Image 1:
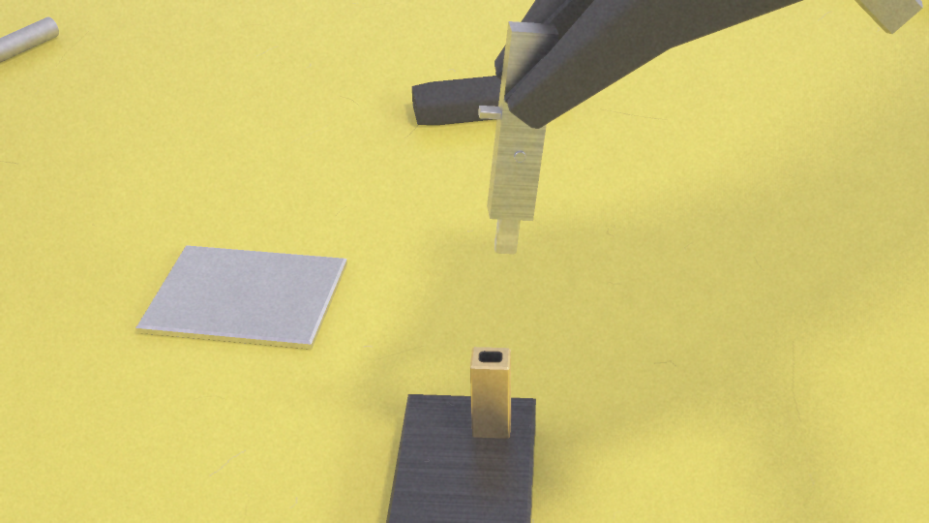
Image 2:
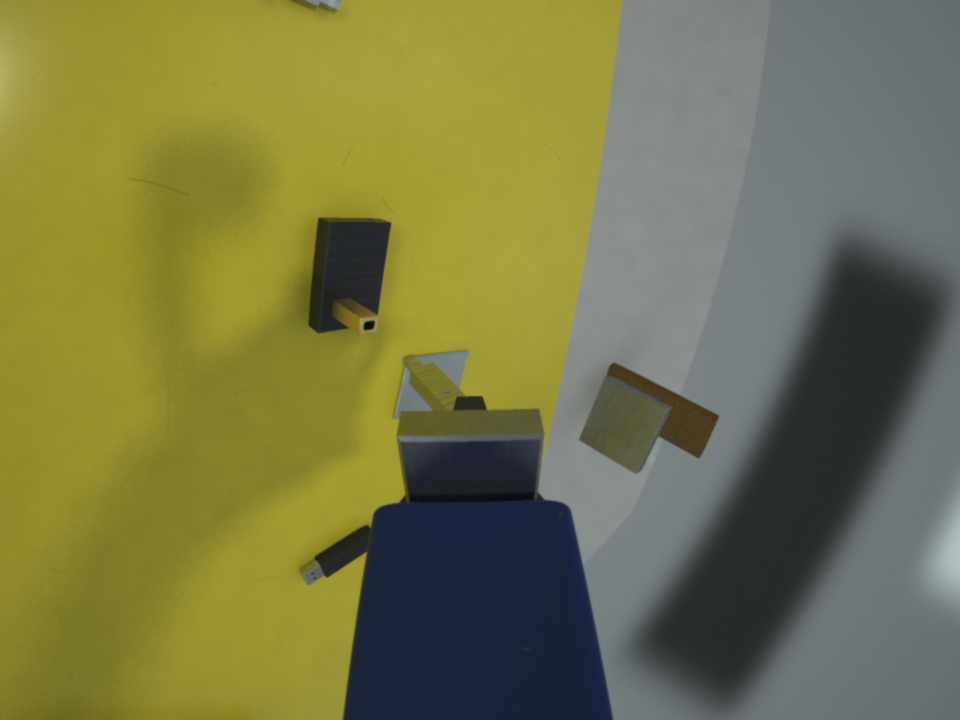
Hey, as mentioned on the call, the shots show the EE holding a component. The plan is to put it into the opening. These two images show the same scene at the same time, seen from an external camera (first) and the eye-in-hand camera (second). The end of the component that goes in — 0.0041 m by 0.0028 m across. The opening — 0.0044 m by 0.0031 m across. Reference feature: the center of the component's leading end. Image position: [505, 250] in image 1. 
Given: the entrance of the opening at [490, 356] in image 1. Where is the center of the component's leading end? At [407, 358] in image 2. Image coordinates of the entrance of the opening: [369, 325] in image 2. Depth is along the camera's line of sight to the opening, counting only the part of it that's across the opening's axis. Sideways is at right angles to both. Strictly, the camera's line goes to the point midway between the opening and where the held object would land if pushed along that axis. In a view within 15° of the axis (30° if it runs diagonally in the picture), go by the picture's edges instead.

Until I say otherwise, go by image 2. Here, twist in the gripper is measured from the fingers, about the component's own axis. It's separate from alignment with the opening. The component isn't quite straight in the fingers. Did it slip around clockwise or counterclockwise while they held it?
It slipped around clockwise, 5 degrees.
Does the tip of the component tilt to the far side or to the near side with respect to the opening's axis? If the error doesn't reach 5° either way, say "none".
none
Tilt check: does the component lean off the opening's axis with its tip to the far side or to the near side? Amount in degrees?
far side, 1°
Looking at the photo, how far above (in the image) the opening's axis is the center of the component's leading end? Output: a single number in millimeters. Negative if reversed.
-2.1
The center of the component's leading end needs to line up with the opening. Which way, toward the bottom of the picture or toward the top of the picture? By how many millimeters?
up, 2.1 mm
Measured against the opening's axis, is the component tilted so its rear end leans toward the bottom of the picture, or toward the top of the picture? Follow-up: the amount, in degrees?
down, 10°
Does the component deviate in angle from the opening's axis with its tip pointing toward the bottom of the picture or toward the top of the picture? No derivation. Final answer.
up
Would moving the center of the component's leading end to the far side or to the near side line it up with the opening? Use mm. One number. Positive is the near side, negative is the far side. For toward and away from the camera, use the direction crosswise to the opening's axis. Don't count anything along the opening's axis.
-2.3
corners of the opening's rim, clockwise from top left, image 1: [480, 351], [501, 352], [501, 362], [479, 361]
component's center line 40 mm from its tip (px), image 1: [530, 47]
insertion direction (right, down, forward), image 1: [0.03, 0.80, 0.59]
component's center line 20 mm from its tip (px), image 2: [443, 396]
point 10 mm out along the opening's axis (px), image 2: [385, 336]
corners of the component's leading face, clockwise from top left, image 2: [402, 356], [413, 353], [413, 360], [401, 363]
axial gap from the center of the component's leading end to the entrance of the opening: 26.2 mm
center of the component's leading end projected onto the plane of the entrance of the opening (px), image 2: [361, 327]
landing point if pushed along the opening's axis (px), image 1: [506, 355]
